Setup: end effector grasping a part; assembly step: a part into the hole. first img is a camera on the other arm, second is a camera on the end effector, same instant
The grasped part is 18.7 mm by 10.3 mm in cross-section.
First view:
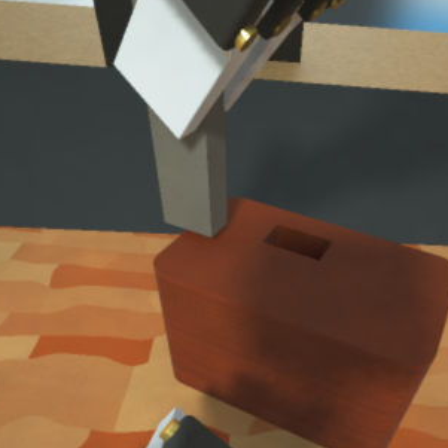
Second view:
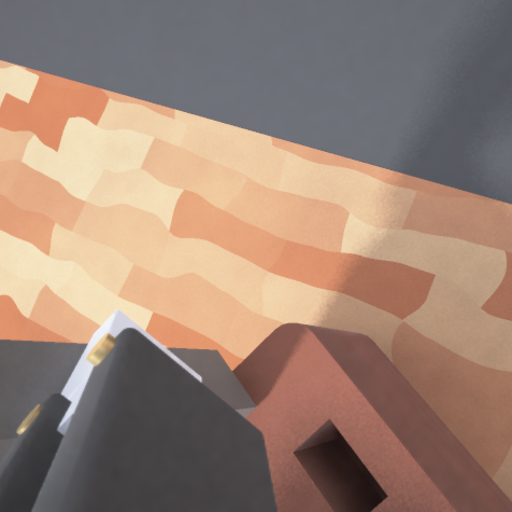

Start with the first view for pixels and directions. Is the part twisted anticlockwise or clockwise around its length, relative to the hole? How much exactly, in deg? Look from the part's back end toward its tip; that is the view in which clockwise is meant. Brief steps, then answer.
Across its tip, its midline runs from (173, 215) to (219, 230)
Matched to the hole, that would run from (173, 215) to (219, 230)
So it's rolled about 0°
Final answer: 0°
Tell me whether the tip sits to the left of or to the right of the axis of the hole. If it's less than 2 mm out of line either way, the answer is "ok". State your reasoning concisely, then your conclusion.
Tip at (196, 222), hole at (297, 241)
Gap along the axis ≈ 2.9 mm
Pushed straight in, it lands at (196, 229)
Its miss has a component of 101.0 px to the left
Scale that way ≈ 2.88 px/mm
Offset = 101.0 / 2.88 = 35.1 mm
Final answer: Left
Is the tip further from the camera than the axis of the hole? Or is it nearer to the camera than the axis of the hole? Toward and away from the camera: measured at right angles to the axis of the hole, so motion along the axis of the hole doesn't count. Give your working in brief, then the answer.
The first view: tip at (196, 222), hole at (297, 241)
The second view: tip at (223, 390), hole at (338, 473)
Let g be the gap along the axis, d the offset away from the first view's camera, and s the offset to the right in the first view
s ≈ -35.1 mm
In the first view it looks 2.7 mm out along the axis: 0.83 g + 0.55 d + 0.08 s = 2.7
In the second view it looks 19.4 mm out along the axis: 0.36 g - 0.69 d - 0.63 s = 19.4
Solving: g = 3.0 mm, d = 5.5 mm
Final answer: Further
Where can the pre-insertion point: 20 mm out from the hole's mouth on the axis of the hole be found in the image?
(304, 186)
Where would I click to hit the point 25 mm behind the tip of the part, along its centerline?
(189, 148)
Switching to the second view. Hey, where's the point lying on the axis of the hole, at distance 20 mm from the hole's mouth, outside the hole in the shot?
(306, 488)
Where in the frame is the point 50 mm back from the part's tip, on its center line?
(93, 399)
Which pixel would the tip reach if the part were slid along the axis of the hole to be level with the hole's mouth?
(228, 390)
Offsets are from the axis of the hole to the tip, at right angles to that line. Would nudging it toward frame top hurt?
Yes
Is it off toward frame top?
Yes
